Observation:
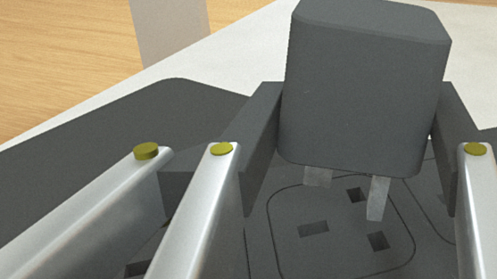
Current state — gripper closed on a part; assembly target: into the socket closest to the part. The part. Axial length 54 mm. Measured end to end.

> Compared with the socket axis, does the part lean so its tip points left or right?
left

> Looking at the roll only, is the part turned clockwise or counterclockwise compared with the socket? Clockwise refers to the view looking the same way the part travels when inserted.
clockwise

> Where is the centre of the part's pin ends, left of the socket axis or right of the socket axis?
right

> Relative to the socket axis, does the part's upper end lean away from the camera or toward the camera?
away

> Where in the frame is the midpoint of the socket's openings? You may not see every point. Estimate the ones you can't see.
(337, 223)

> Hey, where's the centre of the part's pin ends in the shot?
(341, 187)

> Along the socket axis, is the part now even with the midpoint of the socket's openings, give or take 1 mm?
no

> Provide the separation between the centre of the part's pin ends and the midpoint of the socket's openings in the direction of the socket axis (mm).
12.6 mm

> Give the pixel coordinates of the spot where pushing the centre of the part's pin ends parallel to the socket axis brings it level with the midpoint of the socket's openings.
(342, 219)
